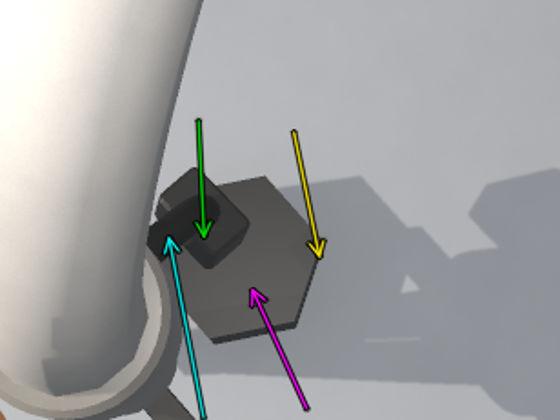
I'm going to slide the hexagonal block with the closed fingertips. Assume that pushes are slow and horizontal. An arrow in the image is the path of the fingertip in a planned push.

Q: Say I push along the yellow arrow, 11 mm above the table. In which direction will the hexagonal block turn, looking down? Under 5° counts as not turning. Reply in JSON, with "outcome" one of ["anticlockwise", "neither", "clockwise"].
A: {"outcome": "clockwise"}
